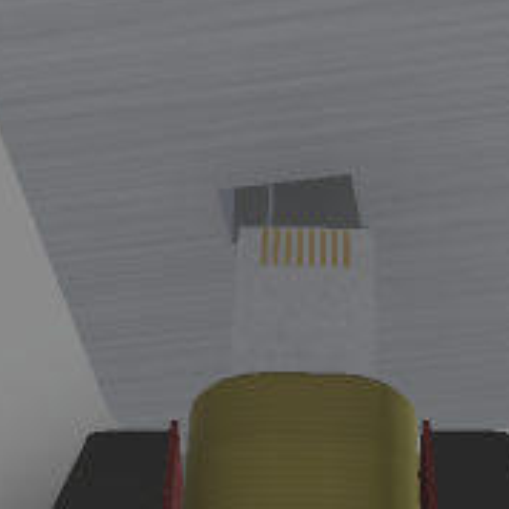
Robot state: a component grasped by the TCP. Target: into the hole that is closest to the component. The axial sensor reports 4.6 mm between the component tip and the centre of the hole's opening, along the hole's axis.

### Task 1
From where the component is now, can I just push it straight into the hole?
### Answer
Not yet. Swing the component's rear end 7 degrees nearer to the camera, pivoting on its tip. Turn it 9 degrees anticlockwise, as seen from its rear end. Move the component 1.4 mm to the left. Then guide it straight in.
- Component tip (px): (306, 247)
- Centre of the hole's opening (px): (290, 208)
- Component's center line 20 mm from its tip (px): (301, 473)
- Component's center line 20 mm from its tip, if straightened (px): (307, 456)
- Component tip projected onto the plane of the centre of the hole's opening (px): (305, 206)
